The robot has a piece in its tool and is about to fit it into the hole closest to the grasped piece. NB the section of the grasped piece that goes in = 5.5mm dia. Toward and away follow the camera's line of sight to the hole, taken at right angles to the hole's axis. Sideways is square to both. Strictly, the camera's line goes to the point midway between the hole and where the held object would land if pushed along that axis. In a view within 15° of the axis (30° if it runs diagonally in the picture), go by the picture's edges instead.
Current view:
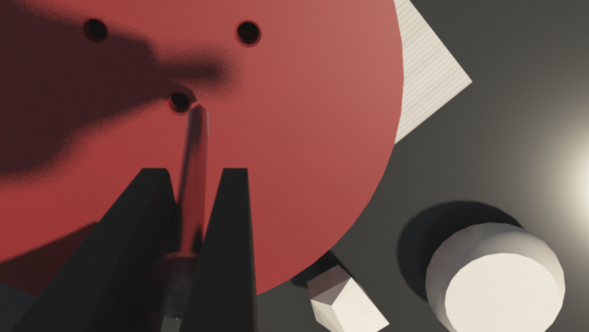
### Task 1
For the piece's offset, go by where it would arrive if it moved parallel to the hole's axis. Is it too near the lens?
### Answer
Yes

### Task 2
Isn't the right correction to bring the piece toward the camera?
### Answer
No

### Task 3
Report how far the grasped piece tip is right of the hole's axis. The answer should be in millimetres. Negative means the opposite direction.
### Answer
5.5

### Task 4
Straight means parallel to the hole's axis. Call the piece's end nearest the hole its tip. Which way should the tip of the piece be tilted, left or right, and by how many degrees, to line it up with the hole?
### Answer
Right, 4 degrees

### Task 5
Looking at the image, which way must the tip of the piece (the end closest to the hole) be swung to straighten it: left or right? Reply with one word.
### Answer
right
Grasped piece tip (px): (199,105)
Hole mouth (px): (178,103)
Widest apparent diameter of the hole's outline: 22 px
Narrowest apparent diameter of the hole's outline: 19 px
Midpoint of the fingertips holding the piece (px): (201,199)
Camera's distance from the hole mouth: 13.9 cm
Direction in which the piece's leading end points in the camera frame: [-0.14, -0.48, 0.86]
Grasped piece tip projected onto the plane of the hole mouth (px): (200,101)
